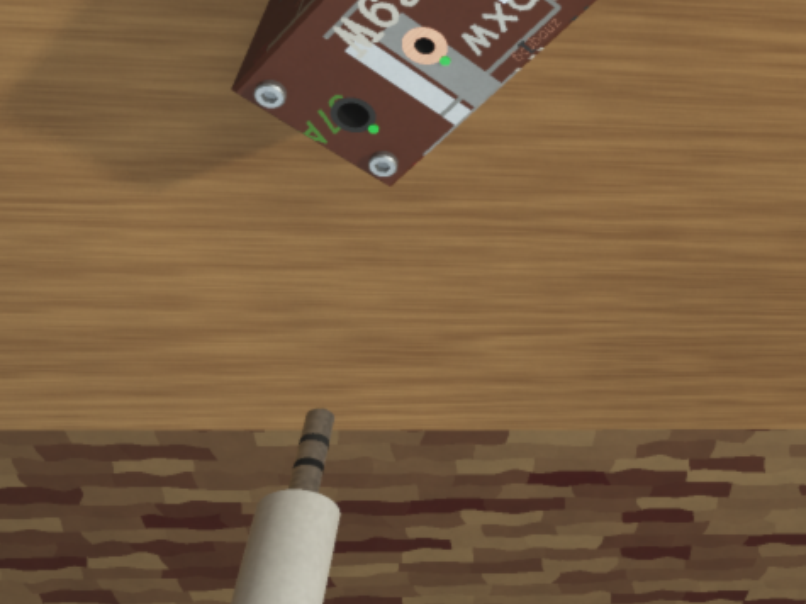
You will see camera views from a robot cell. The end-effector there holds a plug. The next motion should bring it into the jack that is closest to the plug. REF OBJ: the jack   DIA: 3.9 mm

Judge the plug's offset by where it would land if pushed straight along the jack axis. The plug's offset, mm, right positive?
-3.2 mm

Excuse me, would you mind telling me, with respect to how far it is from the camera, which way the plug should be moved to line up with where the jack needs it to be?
Farther from the camera

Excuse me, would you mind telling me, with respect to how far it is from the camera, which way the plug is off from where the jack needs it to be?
Too near the camera
